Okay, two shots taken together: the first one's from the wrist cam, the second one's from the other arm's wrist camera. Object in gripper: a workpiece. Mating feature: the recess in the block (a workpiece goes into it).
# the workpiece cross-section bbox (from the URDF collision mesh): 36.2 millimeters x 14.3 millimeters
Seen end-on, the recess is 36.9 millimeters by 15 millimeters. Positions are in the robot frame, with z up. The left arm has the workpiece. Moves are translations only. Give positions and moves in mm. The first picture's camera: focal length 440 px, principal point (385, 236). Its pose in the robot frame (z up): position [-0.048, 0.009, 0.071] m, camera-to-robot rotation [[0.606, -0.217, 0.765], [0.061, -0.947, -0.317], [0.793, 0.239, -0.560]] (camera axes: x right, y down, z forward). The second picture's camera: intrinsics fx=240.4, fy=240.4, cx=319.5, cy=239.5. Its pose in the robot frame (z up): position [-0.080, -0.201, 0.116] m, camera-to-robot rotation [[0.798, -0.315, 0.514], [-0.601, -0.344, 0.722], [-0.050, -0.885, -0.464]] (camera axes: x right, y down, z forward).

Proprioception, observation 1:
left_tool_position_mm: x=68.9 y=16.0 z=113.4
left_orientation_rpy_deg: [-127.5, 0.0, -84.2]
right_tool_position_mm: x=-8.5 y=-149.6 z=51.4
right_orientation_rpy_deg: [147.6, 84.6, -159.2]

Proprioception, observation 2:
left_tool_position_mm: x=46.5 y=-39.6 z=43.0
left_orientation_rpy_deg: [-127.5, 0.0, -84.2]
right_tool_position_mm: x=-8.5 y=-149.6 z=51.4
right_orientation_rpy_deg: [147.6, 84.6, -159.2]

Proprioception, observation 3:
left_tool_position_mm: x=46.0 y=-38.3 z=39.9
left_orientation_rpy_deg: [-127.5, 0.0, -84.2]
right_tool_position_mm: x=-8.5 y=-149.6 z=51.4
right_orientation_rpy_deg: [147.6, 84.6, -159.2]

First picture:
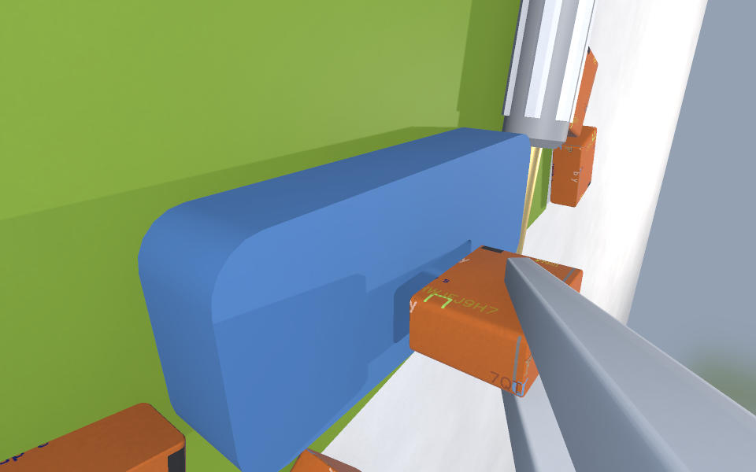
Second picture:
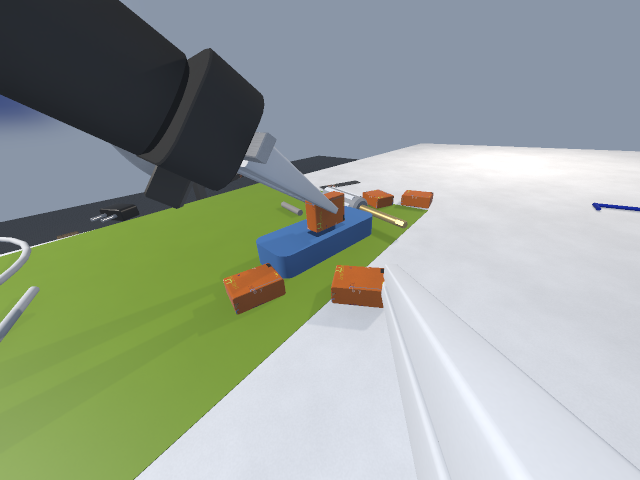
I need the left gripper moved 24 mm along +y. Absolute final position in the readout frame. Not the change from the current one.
x=46.0 y=-14.3 z=39.9
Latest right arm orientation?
[147.6, 84.6, -159.2]
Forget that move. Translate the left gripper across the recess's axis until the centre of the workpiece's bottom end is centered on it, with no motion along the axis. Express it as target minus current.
x=0.0 y=0.2 z=0.0
